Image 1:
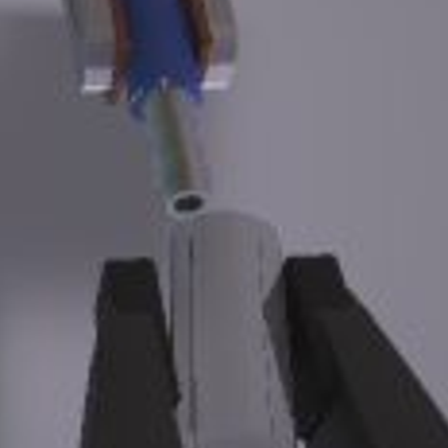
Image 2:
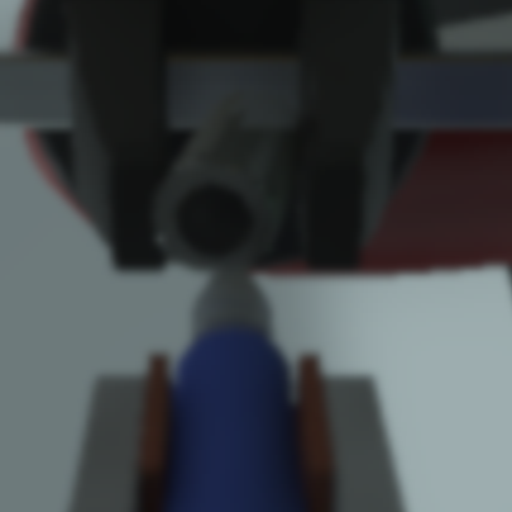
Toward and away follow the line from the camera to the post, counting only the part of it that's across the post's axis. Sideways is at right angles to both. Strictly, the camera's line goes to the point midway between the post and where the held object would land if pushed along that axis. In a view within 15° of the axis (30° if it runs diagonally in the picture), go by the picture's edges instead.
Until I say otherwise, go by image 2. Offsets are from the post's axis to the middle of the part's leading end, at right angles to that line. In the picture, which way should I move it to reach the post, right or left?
right
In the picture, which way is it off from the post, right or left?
left
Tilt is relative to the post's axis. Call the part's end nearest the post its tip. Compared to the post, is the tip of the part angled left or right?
Left.
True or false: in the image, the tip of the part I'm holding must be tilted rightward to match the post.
True
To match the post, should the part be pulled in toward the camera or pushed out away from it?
Pushed out
